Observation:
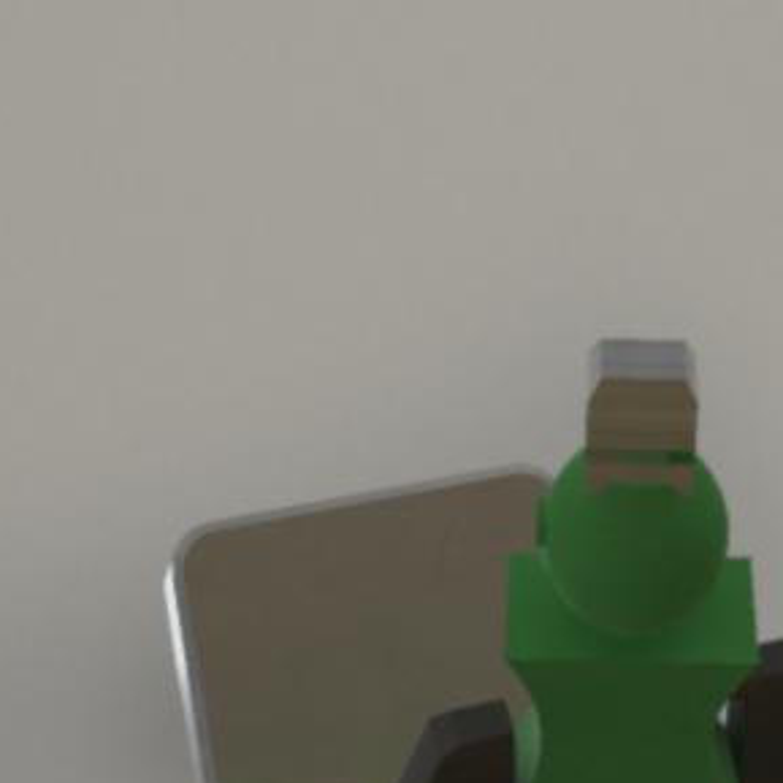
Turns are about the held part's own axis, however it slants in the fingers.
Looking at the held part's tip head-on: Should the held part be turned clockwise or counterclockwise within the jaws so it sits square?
counterclockwise
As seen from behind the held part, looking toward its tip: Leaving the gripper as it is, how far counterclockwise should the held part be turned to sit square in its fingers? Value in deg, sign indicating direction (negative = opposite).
-17
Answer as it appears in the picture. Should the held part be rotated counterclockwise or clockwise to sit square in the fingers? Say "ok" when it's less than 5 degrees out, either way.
counterclockwise
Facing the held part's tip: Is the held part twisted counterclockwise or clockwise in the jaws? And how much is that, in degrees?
17 degrees clockwise
